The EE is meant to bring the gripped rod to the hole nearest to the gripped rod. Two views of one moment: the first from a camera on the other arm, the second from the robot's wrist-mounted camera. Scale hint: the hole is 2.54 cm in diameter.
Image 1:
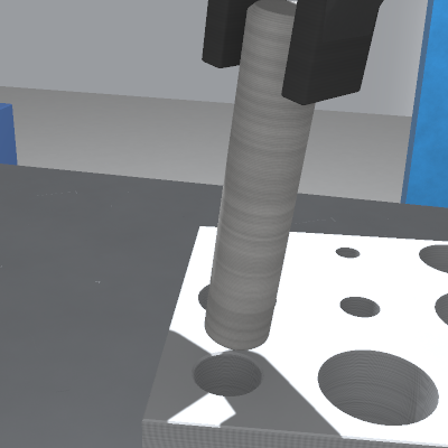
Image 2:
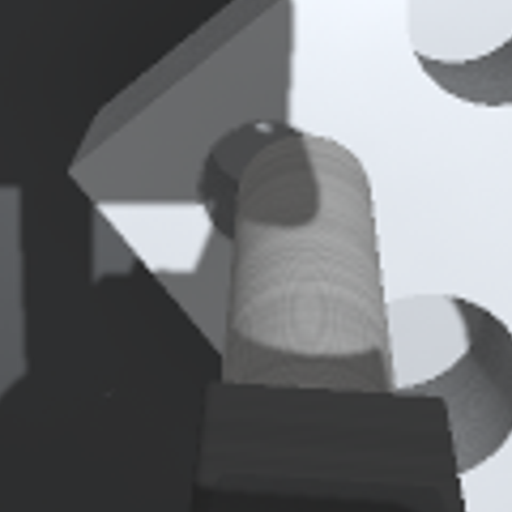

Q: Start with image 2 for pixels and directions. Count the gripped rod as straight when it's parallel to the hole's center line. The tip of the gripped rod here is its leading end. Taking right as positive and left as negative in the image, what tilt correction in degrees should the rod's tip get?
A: -2°

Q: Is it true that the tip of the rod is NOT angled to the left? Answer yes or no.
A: yes

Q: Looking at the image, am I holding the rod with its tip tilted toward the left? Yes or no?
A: No

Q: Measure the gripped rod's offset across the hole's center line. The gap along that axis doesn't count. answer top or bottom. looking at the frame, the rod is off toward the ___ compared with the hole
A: top

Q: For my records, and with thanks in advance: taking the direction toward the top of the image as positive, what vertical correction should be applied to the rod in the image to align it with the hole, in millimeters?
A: -2.5 mm

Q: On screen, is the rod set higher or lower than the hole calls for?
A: higher

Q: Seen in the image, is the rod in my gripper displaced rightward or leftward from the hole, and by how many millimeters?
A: Rightward, 6.8 mm

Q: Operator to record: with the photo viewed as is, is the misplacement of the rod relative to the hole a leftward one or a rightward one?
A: Rightward

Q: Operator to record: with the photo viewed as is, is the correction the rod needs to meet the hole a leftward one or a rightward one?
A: Leftward

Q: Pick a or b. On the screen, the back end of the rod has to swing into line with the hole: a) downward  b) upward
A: b

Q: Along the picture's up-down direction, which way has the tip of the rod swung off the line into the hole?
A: Upward
